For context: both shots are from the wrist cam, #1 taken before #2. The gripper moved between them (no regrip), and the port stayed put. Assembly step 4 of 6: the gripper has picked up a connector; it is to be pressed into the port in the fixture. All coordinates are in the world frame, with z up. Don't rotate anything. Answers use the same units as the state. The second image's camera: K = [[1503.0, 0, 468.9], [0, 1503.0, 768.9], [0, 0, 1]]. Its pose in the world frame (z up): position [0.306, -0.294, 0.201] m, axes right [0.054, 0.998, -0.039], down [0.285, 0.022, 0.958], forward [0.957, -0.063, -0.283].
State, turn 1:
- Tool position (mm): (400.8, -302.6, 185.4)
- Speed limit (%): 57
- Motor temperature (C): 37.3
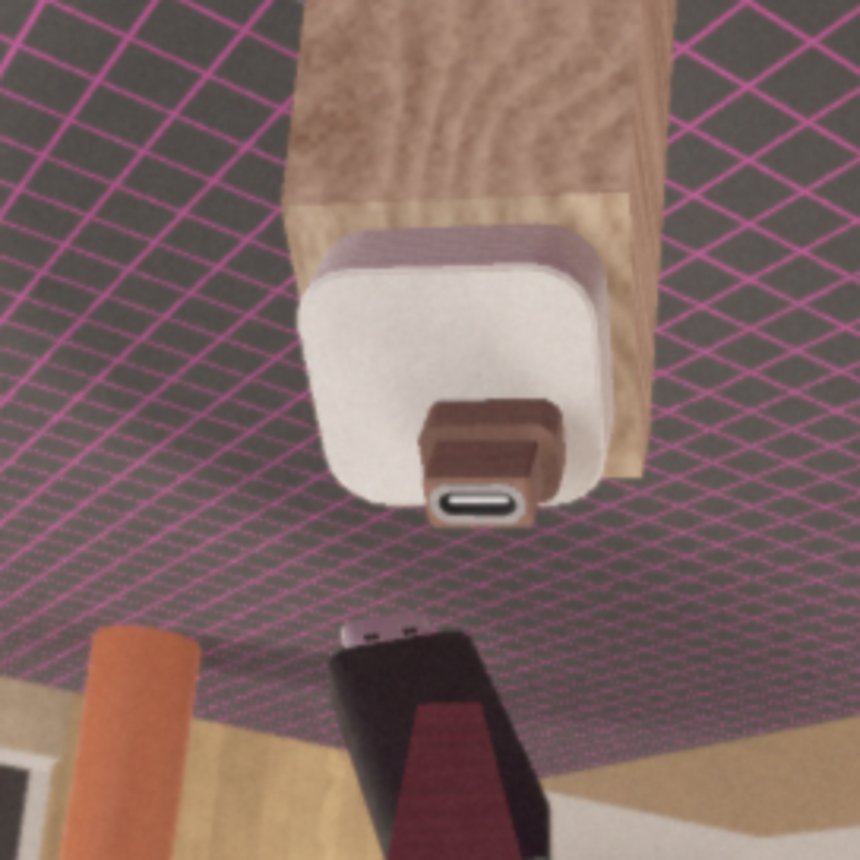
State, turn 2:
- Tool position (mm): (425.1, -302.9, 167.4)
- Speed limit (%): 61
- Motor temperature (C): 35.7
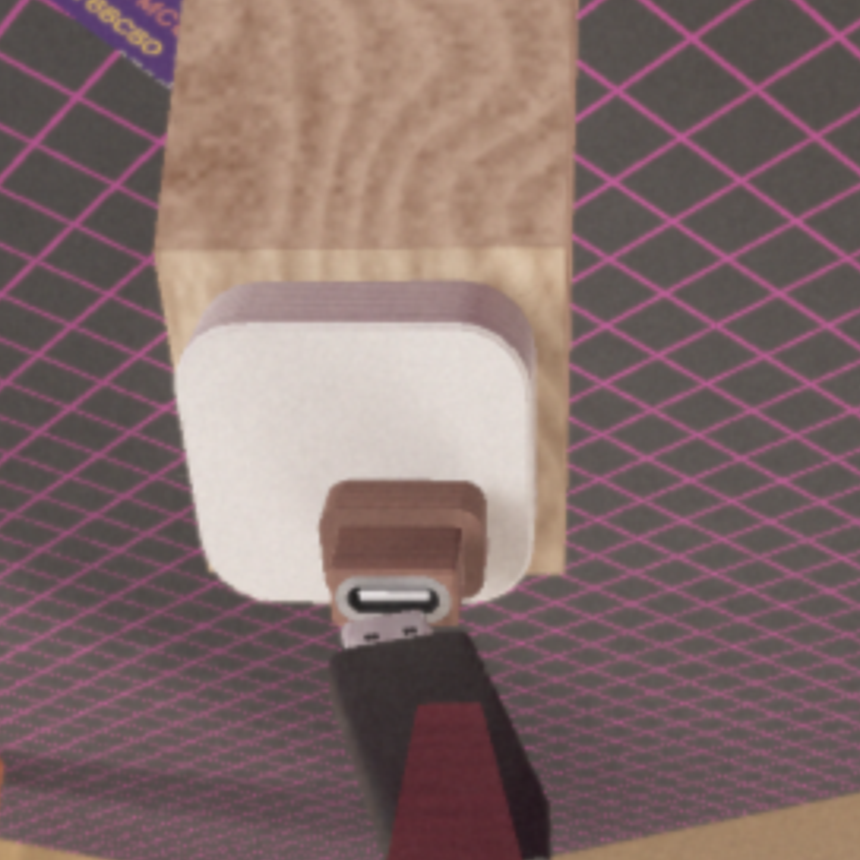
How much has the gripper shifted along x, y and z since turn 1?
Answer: (24.3, -0.3, -18.0)
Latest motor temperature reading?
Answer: 35.7 C
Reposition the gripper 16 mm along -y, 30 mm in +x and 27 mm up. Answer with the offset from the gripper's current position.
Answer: (30.0, -16.0, 27.0)
